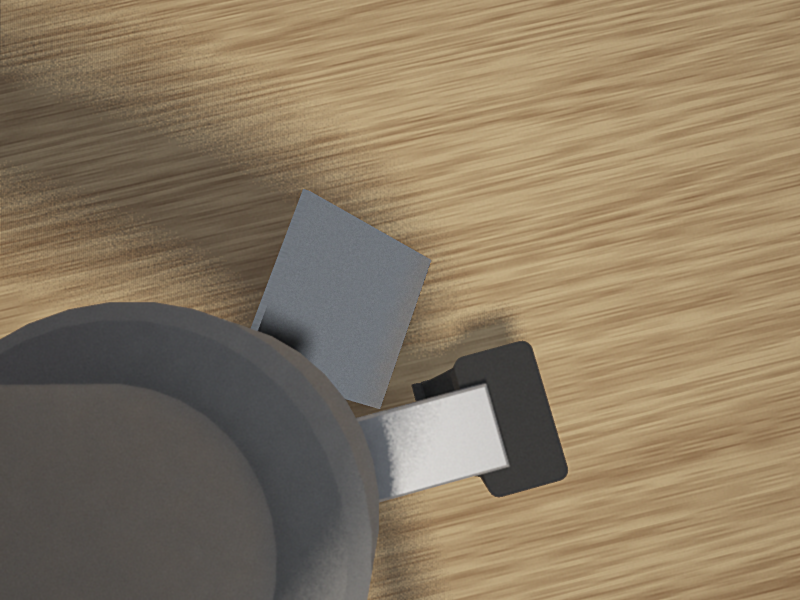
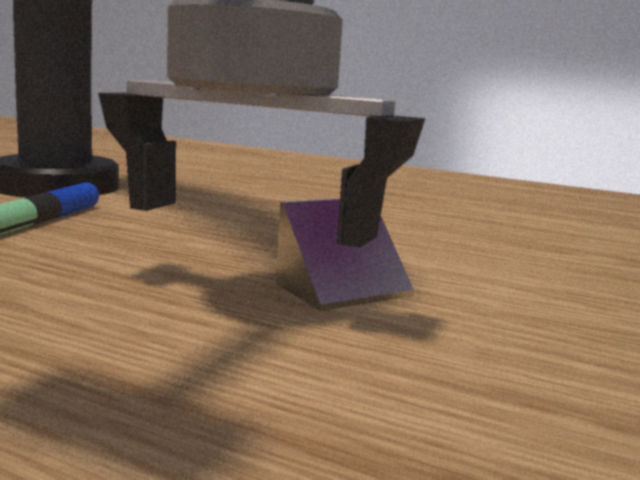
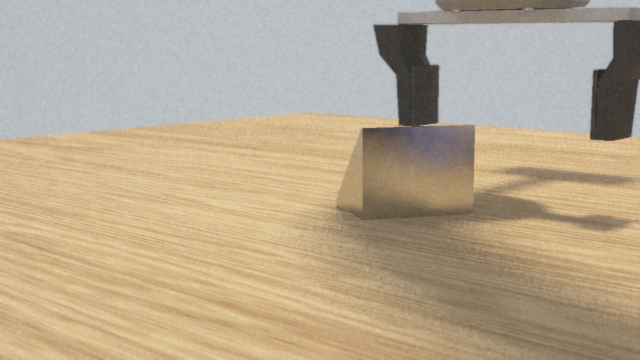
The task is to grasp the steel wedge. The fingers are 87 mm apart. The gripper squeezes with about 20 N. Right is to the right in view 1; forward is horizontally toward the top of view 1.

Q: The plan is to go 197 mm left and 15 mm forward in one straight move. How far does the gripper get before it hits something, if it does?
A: About 40 mm
